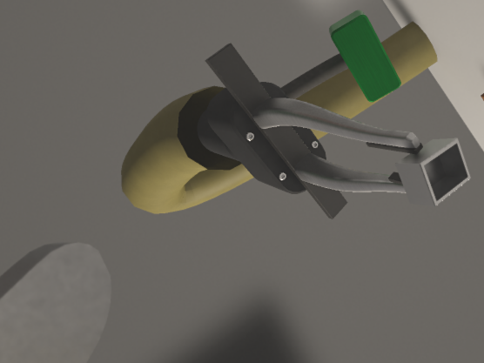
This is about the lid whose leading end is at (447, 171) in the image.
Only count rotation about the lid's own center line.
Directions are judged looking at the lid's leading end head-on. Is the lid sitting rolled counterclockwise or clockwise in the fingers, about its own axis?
clockwise
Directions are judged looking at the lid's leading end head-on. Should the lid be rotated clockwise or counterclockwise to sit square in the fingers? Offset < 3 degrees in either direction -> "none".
counterclockwise
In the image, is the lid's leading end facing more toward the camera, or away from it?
toward
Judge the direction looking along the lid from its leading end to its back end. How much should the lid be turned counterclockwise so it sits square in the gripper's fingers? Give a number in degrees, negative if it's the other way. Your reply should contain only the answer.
17
